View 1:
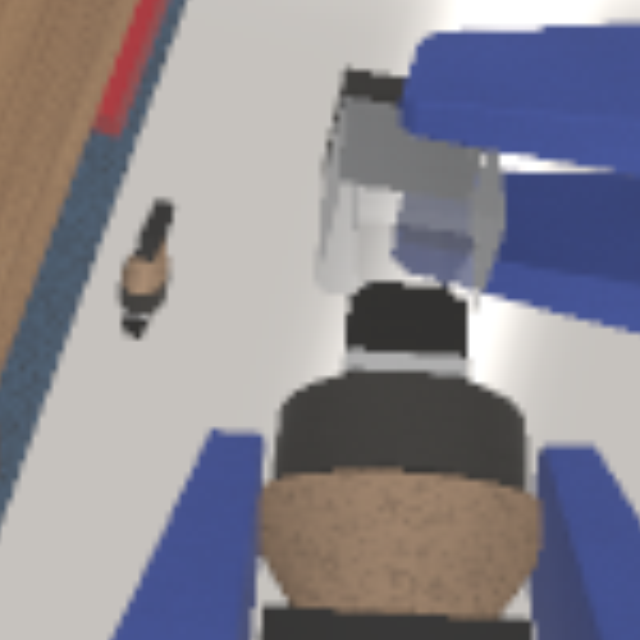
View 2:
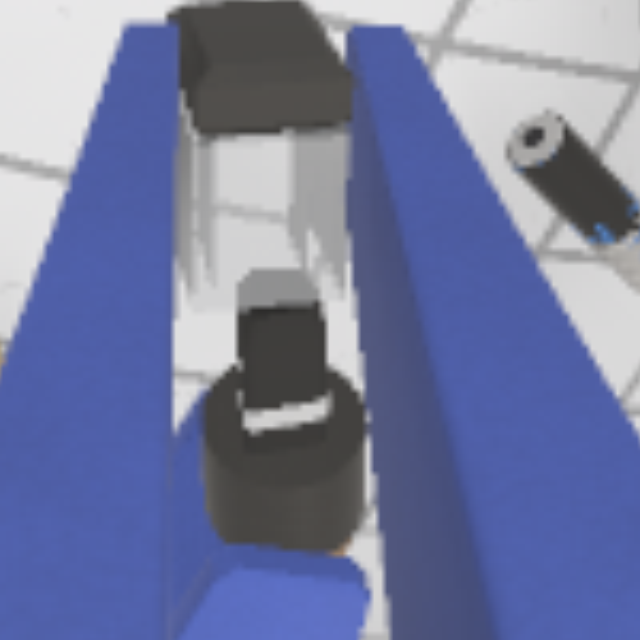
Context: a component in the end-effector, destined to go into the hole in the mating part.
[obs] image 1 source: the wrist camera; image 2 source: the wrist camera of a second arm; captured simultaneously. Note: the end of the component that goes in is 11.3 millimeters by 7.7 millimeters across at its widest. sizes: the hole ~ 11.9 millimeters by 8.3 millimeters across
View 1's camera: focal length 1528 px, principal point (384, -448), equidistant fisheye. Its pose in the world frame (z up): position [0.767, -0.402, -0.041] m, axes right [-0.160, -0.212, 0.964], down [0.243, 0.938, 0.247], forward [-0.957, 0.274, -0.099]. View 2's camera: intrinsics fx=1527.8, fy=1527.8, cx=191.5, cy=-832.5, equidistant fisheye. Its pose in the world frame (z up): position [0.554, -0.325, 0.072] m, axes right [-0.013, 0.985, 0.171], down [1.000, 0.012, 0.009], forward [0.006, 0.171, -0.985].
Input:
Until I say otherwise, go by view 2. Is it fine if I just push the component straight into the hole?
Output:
No. Tilt the component's back end 2° left, pivoting on its tip. Twist it 7° clockwise, as seen from its back end. Shift the component 3 mm left. Then push it straight in.
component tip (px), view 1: (406, 302)
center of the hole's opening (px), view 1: (409, 257)
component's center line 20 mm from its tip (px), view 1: (401, 457)
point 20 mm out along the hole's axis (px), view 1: (411, 401)
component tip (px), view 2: (280, 290)
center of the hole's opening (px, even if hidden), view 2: (251, 259)
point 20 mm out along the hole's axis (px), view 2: (246, 422)
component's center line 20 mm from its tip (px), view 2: (283, 445)
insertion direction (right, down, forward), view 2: [0.01, -0.99, 0.15]
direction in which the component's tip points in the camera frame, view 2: [-0.04, -0.99, 0.12]
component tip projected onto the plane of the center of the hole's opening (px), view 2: (281, 257)
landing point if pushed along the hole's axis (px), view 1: (406, 277)
